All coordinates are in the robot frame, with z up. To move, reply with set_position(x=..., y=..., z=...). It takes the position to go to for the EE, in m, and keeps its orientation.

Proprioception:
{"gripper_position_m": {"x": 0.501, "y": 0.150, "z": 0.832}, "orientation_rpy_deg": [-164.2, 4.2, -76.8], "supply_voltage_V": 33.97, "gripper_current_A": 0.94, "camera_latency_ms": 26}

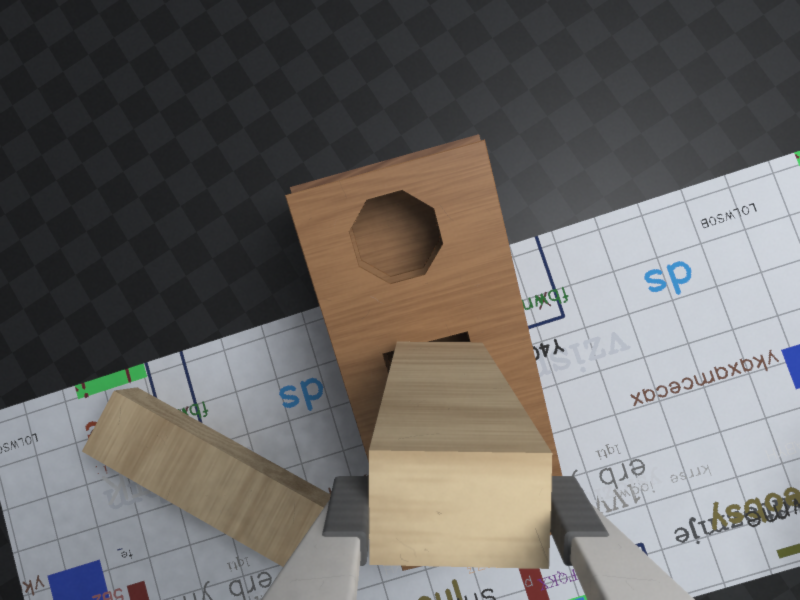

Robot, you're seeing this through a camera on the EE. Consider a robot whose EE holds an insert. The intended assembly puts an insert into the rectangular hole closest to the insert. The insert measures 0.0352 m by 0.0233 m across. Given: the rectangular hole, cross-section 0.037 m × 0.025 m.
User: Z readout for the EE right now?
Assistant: 0.832 m
